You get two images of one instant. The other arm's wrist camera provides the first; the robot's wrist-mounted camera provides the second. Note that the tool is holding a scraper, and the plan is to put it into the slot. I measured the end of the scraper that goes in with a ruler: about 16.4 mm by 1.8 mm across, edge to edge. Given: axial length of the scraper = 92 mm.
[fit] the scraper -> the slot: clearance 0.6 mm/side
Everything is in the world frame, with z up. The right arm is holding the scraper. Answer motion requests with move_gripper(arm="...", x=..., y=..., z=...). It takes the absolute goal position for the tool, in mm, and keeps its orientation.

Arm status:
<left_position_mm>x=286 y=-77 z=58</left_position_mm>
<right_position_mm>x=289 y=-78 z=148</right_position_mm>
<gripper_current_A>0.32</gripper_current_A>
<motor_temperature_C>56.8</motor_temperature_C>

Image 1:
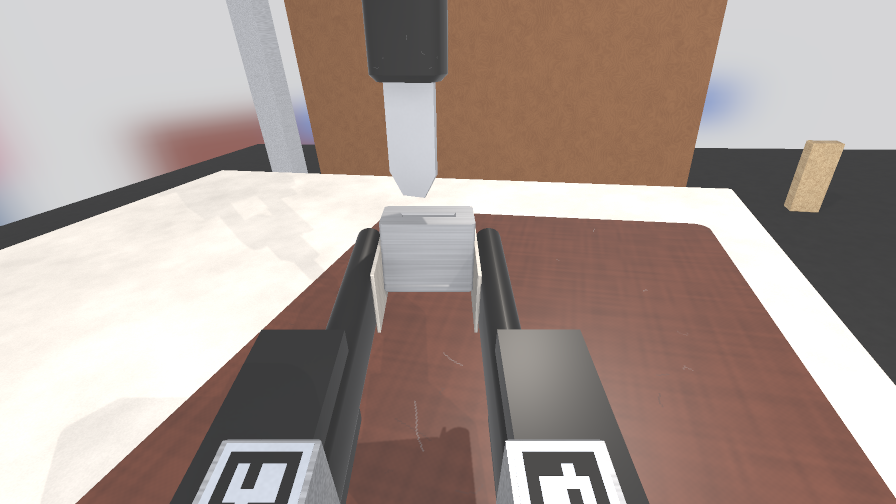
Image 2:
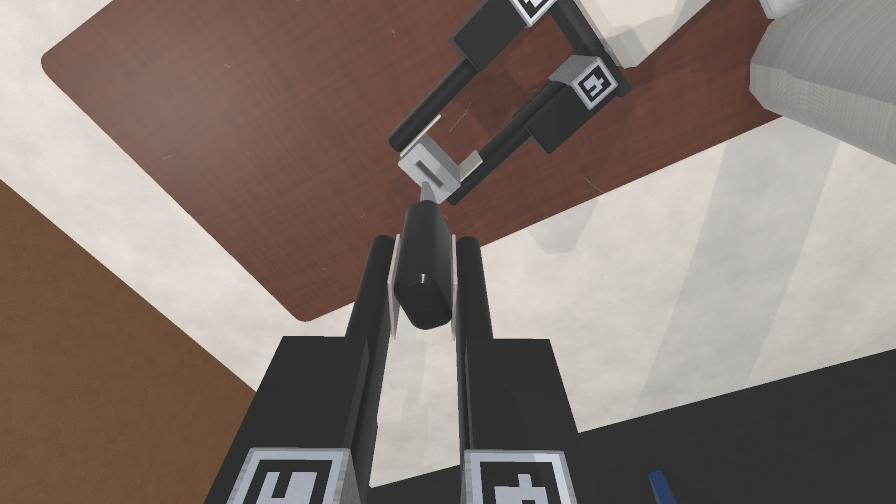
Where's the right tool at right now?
x=289 y=-78 z=148
